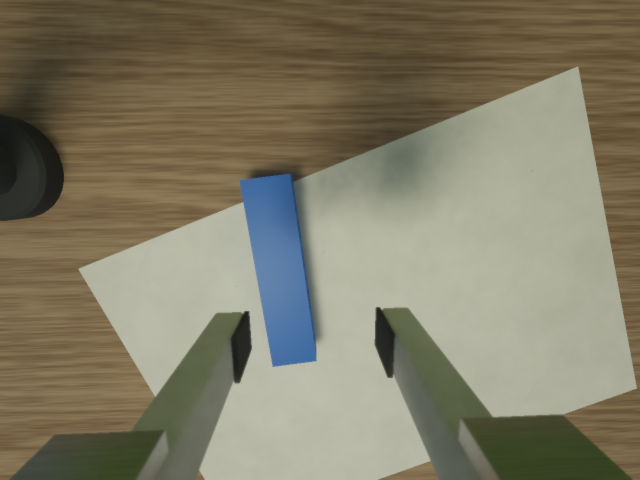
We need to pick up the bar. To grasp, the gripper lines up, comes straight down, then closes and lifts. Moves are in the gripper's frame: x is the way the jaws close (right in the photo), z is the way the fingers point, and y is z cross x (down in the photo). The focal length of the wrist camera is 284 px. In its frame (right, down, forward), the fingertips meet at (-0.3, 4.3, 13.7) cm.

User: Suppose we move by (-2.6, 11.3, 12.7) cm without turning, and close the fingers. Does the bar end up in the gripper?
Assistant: No

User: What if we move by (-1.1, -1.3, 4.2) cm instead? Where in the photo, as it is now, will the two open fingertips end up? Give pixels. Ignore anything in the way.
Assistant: (244, 275) and (342, 273)

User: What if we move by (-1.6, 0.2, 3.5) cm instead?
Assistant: (235, 303) and (335, 301)
